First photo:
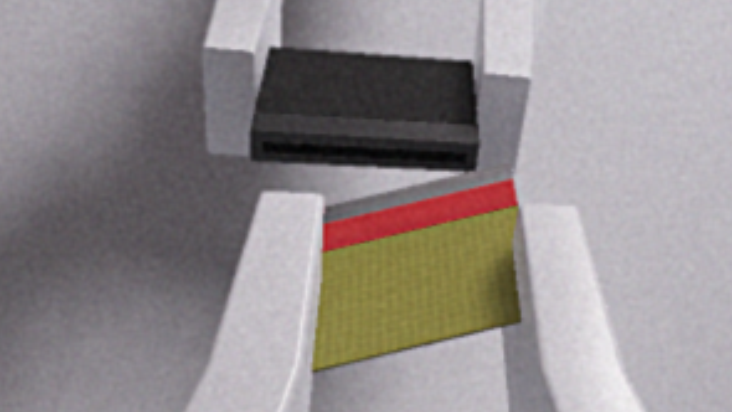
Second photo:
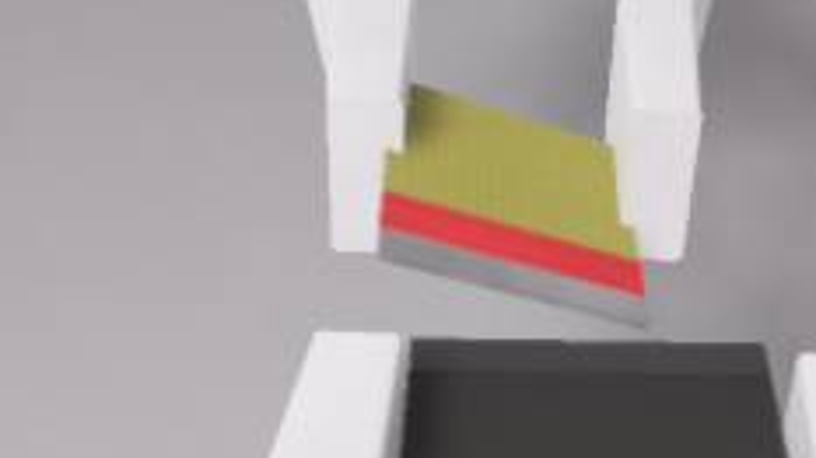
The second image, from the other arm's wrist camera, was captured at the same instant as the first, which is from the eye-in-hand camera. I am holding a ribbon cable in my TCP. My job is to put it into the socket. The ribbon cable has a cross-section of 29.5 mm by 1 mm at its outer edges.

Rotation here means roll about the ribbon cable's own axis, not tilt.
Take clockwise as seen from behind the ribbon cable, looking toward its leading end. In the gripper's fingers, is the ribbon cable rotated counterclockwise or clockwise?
counterclockwise
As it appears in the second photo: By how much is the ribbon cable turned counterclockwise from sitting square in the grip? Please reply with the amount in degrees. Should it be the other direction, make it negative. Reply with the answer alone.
-19
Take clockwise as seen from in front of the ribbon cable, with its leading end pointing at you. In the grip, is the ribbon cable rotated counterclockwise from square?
no
